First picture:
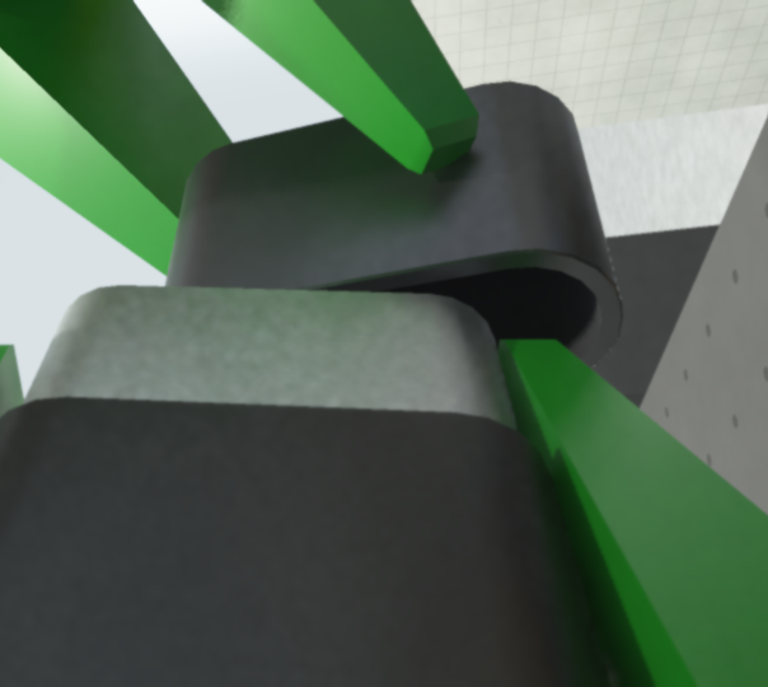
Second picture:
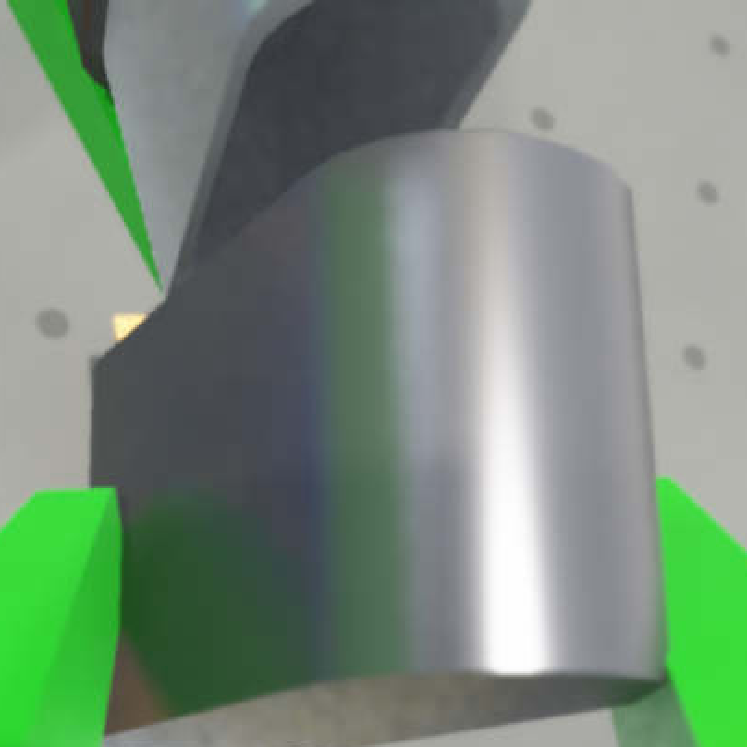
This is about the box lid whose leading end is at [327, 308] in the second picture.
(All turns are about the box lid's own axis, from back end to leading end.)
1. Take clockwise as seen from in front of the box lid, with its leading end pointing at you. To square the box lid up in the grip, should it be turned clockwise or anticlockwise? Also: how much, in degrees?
clockwise, 32 degrees

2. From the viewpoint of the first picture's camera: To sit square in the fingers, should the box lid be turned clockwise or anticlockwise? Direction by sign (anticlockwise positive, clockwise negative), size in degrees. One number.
-32

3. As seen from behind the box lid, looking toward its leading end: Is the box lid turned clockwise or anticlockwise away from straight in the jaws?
clockwise

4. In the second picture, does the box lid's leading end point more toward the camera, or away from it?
away
